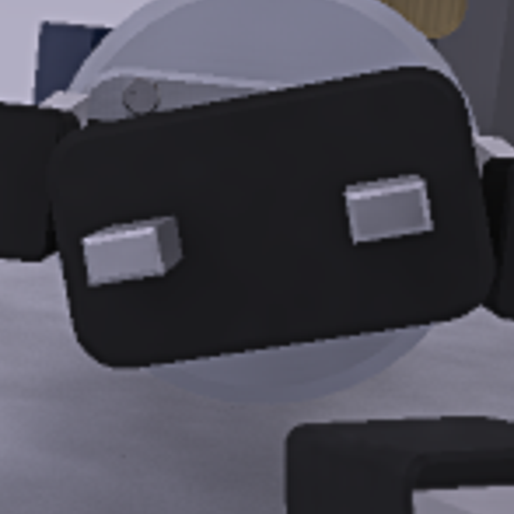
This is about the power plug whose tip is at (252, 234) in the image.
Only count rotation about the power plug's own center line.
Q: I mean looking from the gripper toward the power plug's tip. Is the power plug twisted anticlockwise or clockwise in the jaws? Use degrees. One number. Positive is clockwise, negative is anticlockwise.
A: 17
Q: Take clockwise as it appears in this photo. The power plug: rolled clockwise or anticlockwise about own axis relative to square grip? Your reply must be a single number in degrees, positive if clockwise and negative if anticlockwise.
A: -17
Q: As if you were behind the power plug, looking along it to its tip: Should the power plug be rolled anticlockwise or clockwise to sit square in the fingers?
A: Anticlockwise
